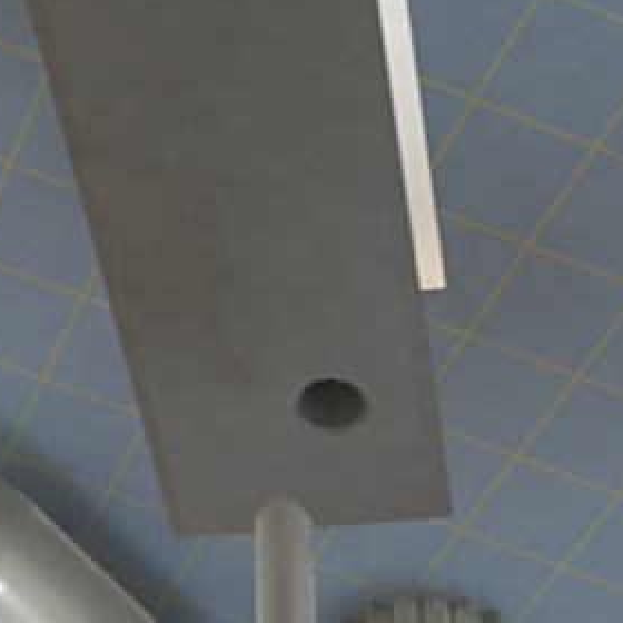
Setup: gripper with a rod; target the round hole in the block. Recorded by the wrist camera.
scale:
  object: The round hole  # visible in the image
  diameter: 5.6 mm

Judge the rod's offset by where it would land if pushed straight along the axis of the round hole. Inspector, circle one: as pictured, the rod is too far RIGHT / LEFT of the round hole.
Left
